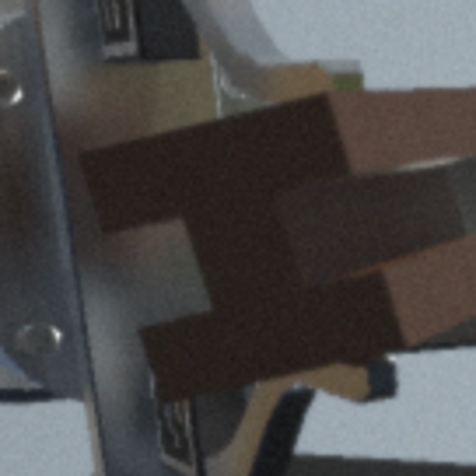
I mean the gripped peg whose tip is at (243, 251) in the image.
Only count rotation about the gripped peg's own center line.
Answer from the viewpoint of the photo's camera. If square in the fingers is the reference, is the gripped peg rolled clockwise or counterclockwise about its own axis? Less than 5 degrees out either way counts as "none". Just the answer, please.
counterclockwise
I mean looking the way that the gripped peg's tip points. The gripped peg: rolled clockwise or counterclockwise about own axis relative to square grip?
clockwise
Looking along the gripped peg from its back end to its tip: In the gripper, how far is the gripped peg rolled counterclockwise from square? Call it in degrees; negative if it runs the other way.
-11.2
